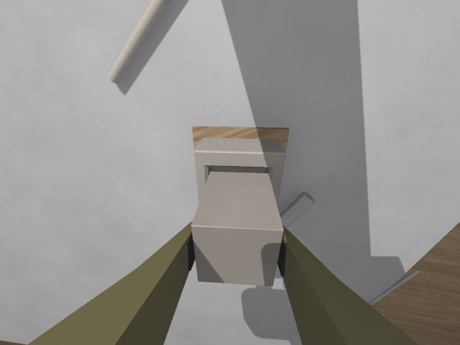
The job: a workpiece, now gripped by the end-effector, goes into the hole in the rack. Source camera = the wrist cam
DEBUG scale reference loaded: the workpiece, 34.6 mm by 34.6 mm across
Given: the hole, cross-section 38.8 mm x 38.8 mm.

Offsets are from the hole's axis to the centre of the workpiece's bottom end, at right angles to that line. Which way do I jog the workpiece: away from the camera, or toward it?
away
